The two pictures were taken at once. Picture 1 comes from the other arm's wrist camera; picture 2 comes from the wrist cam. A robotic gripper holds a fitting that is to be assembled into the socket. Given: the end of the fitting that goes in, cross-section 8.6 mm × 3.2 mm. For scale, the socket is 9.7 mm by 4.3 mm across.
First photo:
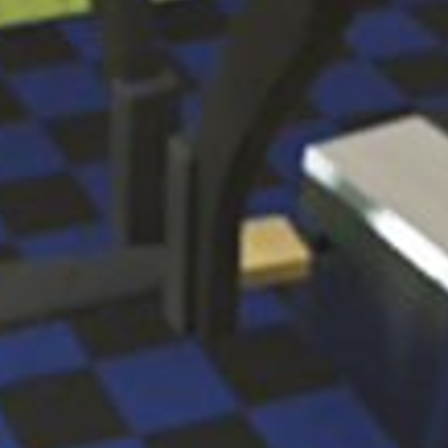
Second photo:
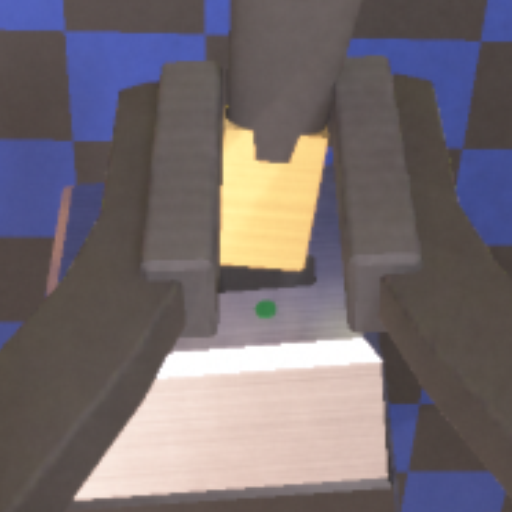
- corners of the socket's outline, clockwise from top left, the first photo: (316, 228), (363, 269), (359, 297), (313, 256)
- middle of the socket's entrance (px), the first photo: (337, 262)
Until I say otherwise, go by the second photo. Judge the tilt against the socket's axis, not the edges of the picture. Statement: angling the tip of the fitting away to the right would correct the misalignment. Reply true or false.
true
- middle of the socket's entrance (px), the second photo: (265, 273)
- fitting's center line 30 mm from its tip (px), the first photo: (59, 286)
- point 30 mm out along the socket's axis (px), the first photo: (132, 329)
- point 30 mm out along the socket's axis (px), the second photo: (230, 11)
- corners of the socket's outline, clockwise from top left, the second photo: (215, 262), (314, 254), (316, 285), (214, 293)
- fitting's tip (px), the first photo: (295, 246)
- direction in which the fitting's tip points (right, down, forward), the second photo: [-0.13, 0.79, 0.60]
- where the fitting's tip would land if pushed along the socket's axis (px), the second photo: (263, 312)
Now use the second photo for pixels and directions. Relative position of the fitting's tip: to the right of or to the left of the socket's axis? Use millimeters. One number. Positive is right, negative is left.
-0.7
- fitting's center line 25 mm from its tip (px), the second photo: (292, 18)
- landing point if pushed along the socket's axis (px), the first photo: (344, 231)
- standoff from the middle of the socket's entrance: 7.3 mm
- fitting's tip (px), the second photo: (255, 255)
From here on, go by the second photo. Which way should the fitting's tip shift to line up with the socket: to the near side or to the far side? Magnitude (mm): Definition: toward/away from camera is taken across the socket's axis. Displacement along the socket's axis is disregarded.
far side, 5.0 mm
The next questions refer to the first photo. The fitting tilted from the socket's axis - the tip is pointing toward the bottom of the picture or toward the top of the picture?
down
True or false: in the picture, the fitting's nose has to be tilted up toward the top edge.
True
